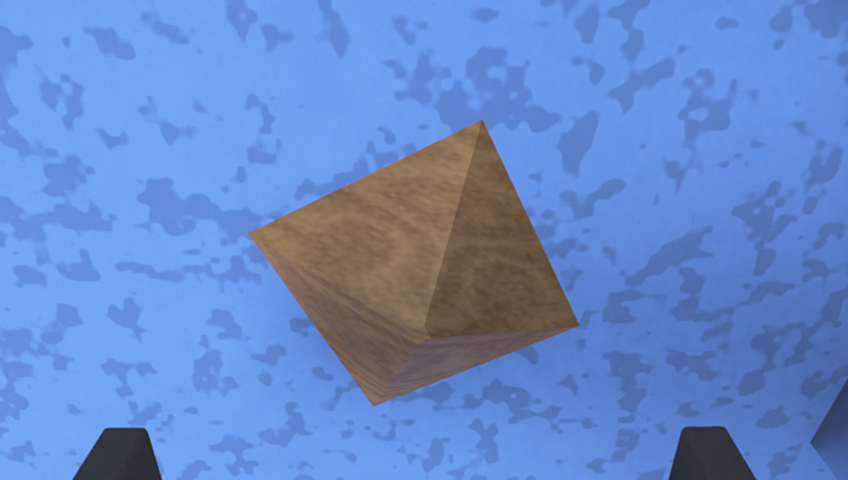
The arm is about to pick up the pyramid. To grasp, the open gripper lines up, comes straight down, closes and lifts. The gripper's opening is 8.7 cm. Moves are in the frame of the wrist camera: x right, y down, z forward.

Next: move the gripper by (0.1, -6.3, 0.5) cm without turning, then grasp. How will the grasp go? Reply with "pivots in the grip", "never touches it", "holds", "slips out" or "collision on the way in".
never touches it
